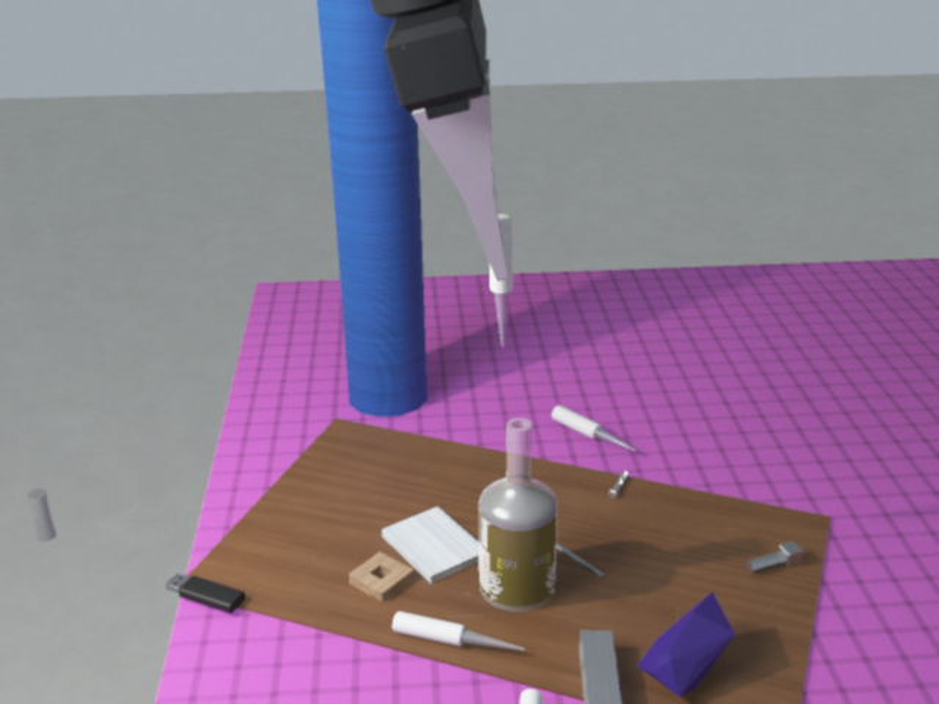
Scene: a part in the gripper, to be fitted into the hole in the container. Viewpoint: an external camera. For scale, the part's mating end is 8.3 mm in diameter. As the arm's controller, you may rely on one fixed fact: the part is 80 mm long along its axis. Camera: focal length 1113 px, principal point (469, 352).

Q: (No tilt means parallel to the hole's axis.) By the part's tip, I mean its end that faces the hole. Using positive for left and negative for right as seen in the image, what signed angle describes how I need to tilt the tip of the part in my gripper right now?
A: 2°
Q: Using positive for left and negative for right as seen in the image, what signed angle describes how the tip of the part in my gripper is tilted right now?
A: -2°
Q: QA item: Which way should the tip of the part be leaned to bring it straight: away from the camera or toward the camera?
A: The tip should be leaned 5° toward the camera.
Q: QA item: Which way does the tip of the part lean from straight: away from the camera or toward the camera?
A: The tip leans 5° away from the camera.
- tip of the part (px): (503, 346)
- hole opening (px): (519, 424)
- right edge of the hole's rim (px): (527, 424)
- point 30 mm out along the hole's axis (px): (520, 379)
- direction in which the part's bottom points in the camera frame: [0.04, 0.84, 0.54]
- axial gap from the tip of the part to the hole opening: 50.2 mm
